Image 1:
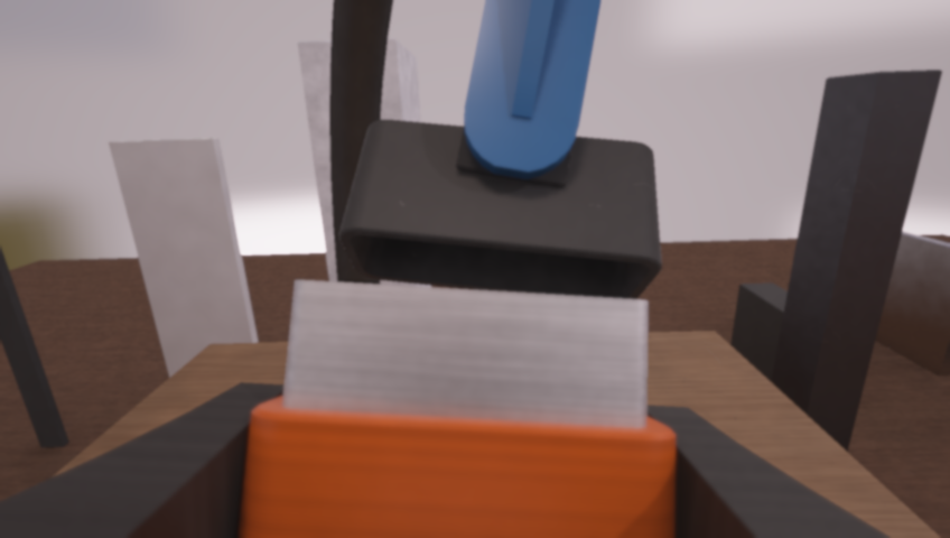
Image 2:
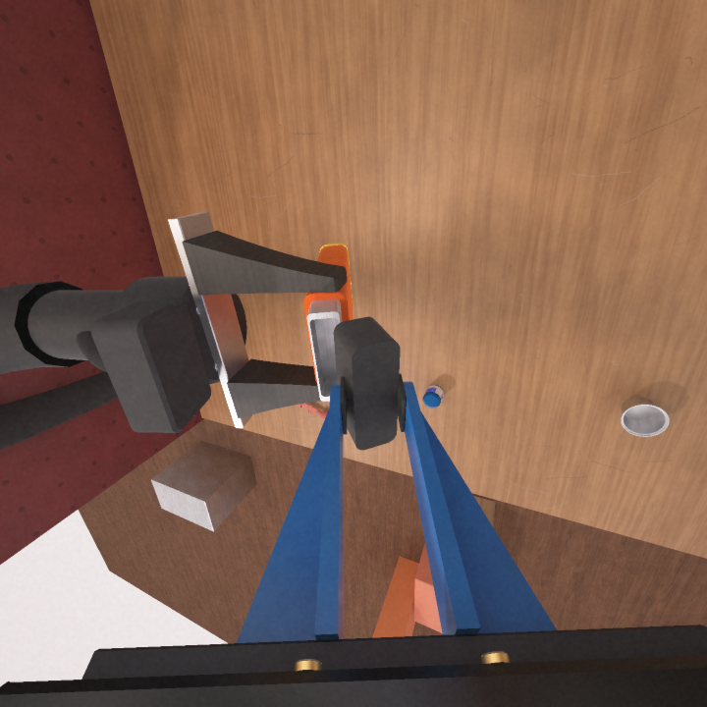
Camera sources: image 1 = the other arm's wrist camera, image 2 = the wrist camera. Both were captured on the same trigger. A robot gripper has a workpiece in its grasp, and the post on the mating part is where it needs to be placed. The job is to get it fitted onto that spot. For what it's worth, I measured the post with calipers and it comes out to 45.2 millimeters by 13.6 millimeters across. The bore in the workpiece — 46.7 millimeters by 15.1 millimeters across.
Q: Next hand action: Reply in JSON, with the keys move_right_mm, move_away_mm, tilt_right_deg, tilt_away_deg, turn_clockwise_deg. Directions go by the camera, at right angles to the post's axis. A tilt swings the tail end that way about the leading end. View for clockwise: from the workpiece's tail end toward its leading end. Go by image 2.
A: {"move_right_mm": -12.4, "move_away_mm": -2.4, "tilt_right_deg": -19, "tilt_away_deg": -1, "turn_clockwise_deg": -2}

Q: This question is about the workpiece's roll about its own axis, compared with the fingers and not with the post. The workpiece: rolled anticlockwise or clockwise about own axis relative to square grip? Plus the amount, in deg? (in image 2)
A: 1° clockwise

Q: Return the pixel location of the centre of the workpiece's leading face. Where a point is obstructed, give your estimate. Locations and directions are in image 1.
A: (496, 270)

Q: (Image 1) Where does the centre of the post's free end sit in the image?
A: (471, 293)

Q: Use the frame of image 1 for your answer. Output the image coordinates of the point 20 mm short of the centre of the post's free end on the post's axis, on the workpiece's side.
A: (479, 154)

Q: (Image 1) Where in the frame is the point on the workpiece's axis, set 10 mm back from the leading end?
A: (501, 219)

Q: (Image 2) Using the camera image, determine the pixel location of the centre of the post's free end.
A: (329, 359)

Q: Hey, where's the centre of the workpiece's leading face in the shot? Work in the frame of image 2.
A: (356, 370)

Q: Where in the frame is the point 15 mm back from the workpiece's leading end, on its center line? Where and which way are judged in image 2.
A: (369, 390)

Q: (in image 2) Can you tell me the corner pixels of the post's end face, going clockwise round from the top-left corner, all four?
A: (306, 314), (338, 311), (348, 399), (320, 401)

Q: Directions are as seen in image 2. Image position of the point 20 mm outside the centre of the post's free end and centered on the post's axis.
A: (326, 385)

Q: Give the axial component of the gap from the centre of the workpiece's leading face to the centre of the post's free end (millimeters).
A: 4.8

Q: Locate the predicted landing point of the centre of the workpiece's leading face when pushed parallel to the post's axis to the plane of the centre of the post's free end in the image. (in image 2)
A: (356, 365)

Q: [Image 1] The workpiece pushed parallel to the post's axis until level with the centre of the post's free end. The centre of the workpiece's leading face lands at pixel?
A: (494, 299)
